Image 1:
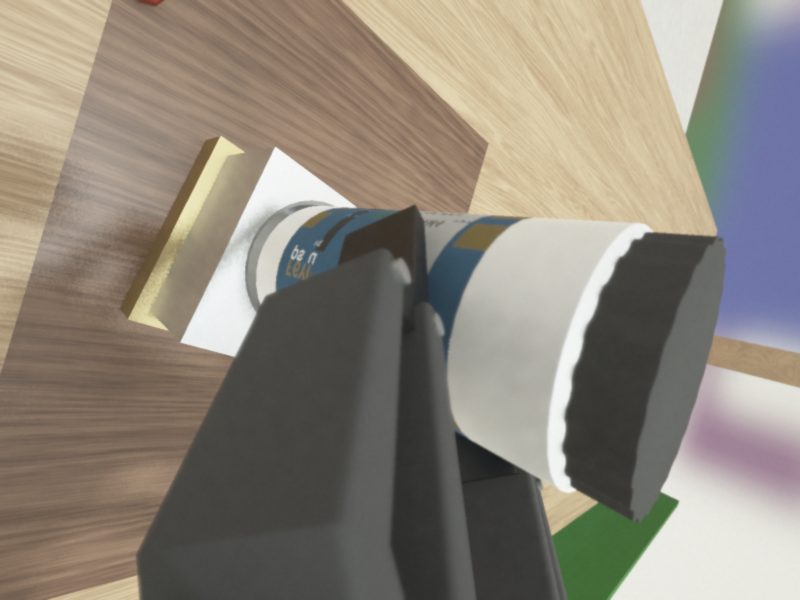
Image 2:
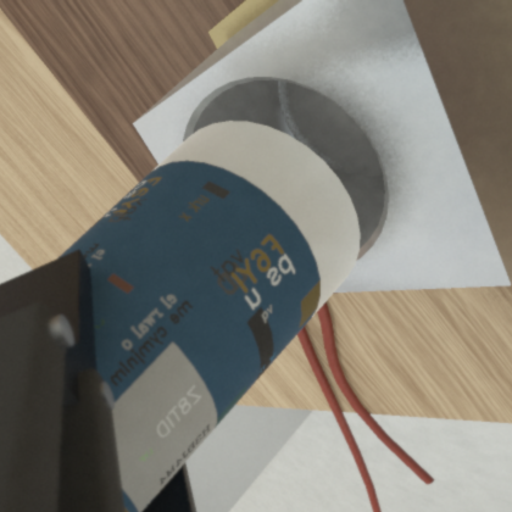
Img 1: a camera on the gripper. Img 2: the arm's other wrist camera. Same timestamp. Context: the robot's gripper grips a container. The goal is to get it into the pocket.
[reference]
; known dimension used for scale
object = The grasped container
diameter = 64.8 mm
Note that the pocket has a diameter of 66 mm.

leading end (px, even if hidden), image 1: (320, 275)
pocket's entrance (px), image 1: (314, 271)
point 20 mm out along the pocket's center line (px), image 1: (336, 278)
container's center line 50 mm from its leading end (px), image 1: (389, 295)
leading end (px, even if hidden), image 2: (256, 216)
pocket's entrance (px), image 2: (270, 189)
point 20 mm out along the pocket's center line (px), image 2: (231, 228)
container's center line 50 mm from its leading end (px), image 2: (152, 322)
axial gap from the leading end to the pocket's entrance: 10.8 mm
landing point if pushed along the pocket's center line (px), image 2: (277, 195)
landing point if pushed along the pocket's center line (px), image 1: (309, 271)

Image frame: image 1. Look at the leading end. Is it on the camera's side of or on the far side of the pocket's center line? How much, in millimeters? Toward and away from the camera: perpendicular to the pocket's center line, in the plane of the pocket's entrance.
camera's side, 2.9 mm

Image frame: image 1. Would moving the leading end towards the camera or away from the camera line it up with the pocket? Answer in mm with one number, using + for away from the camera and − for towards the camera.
+2.9

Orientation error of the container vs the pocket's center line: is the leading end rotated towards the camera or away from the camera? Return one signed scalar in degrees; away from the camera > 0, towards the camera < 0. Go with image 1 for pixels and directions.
0

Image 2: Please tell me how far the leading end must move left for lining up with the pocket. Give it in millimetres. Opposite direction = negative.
+3.0

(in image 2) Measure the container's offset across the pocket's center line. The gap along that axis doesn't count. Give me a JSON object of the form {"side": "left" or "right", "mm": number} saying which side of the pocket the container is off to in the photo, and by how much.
{"side": "right", "mm": 3.0}
